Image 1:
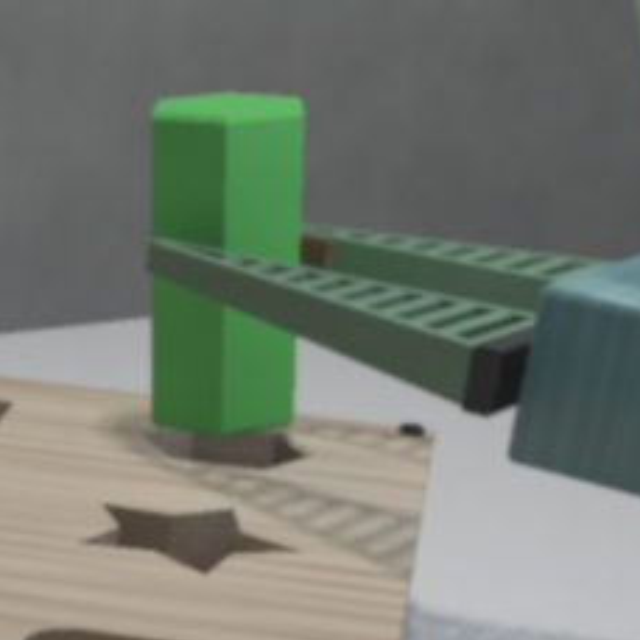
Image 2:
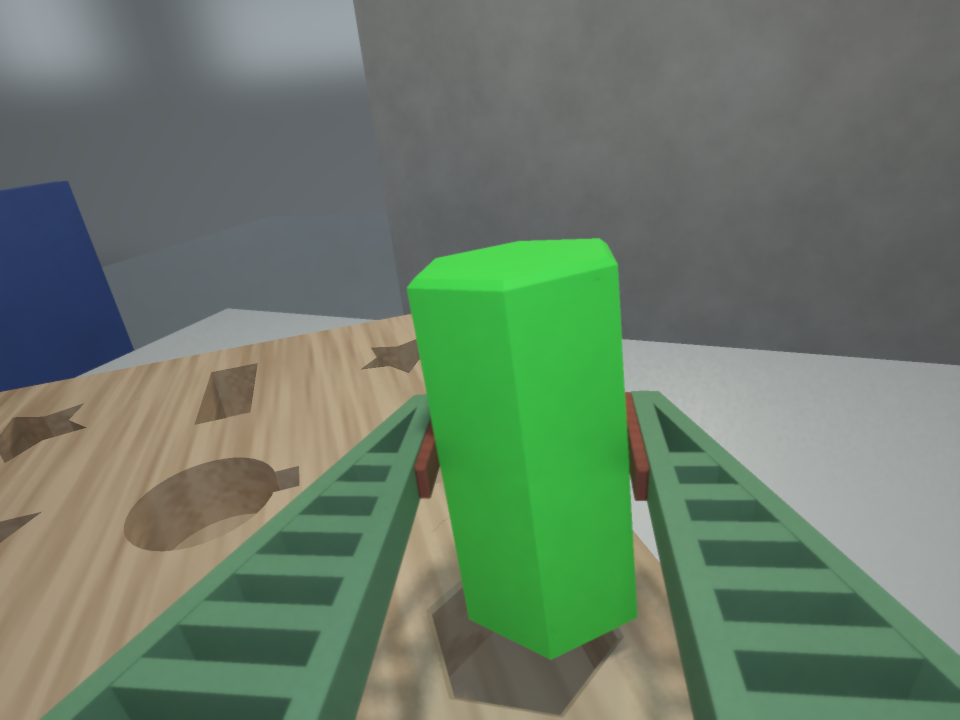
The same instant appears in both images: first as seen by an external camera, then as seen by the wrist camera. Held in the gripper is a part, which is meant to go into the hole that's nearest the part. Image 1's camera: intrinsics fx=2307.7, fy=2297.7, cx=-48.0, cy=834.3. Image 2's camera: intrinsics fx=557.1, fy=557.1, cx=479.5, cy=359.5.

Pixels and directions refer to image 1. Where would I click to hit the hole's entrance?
(226, 443)
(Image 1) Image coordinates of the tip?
(223, 415)
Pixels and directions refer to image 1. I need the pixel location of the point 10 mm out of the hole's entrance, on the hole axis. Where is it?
(232, 399)
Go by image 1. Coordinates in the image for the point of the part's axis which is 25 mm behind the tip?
(224, 305)
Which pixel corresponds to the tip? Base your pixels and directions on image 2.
(552, 588)
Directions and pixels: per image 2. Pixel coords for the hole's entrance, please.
(520, 623)
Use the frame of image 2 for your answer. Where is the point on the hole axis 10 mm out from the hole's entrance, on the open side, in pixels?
(517, 586)
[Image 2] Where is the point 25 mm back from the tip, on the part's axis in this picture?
(539, 482)
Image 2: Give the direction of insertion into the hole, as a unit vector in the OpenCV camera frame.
[0.09, 0.90, 0.42]
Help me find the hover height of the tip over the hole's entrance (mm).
4
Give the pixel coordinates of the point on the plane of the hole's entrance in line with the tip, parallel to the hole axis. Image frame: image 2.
(552, 602)
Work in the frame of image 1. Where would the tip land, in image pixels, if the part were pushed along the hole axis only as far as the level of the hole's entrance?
(221, 433)
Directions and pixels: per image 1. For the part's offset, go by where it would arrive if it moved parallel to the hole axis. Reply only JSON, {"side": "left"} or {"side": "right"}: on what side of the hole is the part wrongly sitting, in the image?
{"side": "left"}
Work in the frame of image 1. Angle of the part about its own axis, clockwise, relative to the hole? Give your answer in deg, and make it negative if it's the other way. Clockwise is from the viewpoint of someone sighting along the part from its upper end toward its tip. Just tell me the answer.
24
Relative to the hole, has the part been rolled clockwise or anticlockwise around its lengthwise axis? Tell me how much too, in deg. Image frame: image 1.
24 degrees clockwise
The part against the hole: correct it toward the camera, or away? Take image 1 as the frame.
toward the camera
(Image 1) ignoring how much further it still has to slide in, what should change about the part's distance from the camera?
make it closer
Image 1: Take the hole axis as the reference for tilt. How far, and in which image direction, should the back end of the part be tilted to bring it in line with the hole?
6° to the right
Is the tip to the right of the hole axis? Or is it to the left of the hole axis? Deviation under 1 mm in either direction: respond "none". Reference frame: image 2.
right
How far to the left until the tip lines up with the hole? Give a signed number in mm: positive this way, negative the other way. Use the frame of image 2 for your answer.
7
